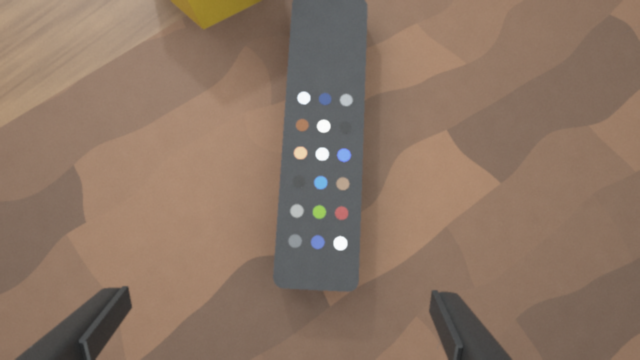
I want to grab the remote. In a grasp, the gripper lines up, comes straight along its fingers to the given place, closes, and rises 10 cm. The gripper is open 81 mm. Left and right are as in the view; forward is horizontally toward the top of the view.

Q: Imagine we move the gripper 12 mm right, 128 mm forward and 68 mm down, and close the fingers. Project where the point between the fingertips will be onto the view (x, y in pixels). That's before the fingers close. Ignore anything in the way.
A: (322, 16)

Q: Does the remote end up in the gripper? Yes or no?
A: No
